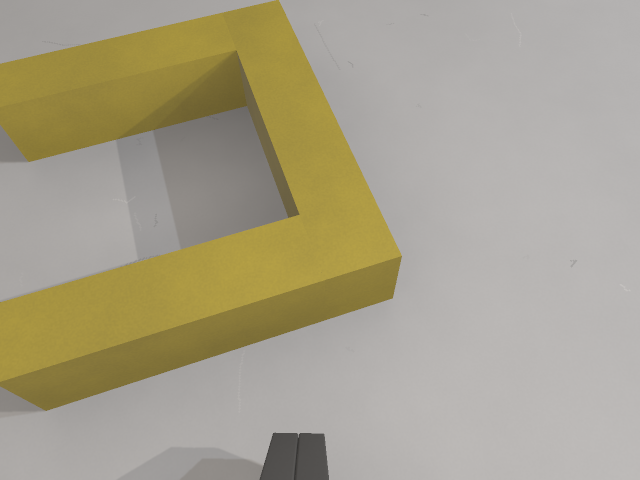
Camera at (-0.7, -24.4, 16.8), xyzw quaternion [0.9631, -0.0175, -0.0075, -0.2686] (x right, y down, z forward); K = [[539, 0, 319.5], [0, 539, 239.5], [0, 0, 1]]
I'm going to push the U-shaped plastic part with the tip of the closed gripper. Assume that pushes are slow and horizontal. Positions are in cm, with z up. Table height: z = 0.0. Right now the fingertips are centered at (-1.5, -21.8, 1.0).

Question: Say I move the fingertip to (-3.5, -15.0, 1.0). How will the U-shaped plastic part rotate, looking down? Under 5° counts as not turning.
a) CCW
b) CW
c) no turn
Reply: c

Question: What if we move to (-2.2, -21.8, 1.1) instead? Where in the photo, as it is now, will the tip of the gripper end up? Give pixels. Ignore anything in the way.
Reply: (274, 455)

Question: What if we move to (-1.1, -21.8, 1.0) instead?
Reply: (313, 454)
